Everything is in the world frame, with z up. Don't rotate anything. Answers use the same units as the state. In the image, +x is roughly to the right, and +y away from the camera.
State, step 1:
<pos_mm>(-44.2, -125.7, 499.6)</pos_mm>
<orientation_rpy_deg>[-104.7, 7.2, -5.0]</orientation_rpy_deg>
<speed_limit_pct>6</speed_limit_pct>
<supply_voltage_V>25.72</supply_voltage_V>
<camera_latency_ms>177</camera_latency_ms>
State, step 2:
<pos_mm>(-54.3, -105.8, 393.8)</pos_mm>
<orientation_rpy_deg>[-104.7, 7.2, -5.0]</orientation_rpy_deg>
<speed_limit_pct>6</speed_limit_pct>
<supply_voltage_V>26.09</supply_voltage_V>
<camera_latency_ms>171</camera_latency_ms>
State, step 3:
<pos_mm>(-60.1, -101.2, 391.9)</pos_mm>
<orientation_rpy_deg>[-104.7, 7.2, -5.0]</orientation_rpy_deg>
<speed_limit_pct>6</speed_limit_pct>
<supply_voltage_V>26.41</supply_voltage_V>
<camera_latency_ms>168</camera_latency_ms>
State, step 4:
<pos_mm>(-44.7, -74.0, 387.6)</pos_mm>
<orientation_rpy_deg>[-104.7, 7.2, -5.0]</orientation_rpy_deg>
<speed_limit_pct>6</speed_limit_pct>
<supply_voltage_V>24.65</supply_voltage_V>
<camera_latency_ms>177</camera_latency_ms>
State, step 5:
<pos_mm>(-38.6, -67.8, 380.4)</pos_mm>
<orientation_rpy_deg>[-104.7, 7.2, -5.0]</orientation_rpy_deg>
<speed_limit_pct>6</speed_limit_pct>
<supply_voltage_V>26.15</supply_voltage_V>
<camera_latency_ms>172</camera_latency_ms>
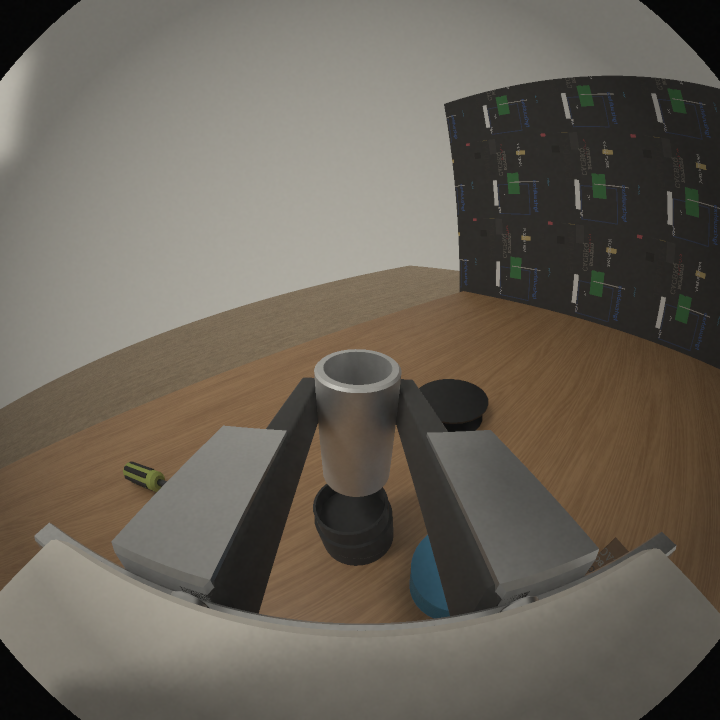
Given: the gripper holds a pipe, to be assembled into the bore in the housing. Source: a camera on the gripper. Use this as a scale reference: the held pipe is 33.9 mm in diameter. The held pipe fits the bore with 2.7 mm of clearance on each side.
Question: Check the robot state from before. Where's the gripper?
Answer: (-38.6, -67.8, 380.4)
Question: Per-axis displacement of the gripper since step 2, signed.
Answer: (15.7, 38.0, -13.4)
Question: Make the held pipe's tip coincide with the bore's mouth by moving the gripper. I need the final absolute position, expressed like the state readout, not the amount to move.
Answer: (-45.2, -70.3, 355.9)
